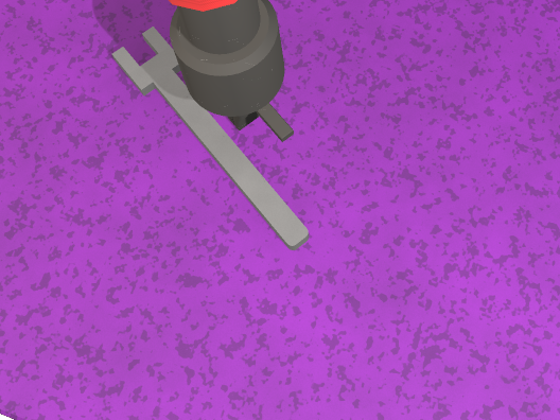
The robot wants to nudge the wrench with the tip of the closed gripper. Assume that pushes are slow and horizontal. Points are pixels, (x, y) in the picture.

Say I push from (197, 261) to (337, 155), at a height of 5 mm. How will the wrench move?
It slides, and turns counterclockwise by about 35° (seen from above).

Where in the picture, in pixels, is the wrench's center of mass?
(205, 129)

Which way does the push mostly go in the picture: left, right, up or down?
right
